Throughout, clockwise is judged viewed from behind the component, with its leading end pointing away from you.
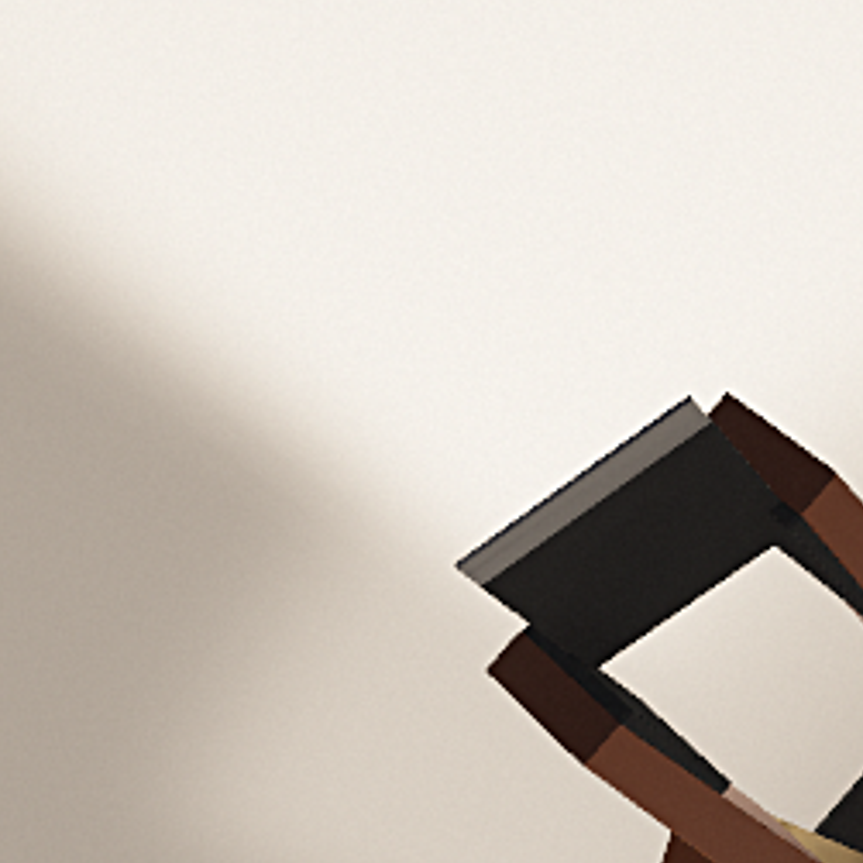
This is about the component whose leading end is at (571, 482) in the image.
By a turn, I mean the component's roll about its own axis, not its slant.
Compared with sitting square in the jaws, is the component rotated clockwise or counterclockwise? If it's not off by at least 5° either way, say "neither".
Counterclockwise
